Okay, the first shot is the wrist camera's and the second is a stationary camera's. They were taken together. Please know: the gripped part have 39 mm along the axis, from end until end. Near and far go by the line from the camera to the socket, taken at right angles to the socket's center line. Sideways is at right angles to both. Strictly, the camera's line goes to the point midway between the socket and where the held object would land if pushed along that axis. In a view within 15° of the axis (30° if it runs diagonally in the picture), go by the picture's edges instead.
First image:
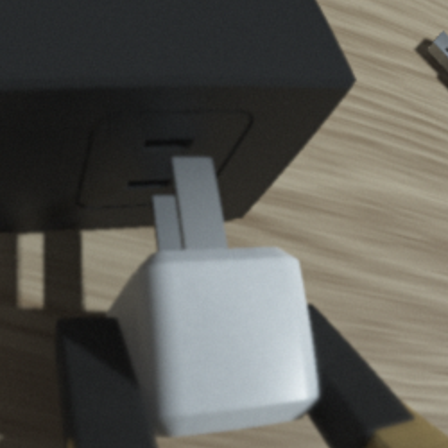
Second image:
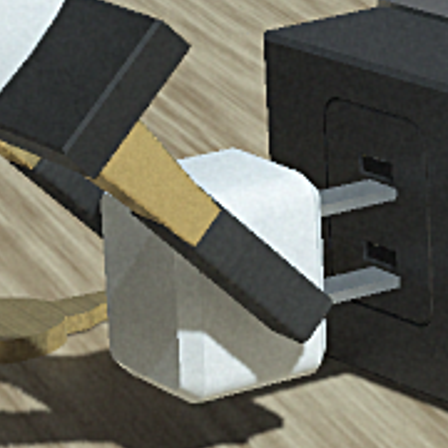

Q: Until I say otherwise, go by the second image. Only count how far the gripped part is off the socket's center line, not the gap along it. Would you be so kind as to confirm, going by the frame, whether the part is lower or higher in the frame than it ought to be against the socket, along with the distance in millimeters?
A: Lower, 3.2 mm
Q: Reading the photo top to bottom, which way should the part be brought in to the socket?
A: Toward the top
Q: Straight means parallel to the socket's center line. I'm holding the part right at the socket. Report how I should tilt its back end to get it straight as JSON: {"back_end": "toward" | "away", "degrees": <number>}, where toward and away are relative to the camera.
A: {"back_end": "toward", "degrees": 2.7}
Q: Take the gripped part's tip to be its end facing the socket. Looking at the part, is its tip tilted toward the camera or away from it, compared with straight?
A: toward
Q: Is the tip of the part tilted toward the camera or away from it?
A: toward
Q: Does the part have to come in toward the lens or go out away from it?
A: out
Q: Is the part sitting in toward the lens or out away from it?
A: in
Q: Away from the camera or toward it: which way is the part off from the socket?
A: toward
